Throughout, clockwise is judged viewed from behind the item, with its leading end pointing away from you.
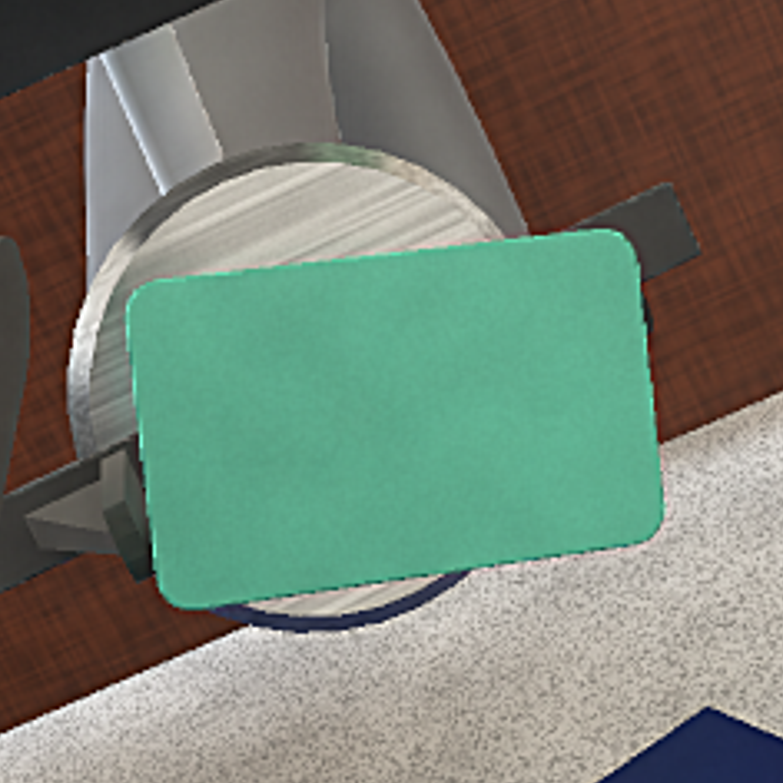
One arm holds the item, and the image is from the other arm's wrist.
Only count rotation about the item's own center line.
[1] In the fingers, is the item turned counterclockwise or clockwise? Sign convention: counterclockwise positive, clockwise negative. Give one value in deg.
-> 18
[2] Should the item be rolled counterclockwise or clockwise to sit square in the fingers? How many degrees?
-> Clockwise, 18°
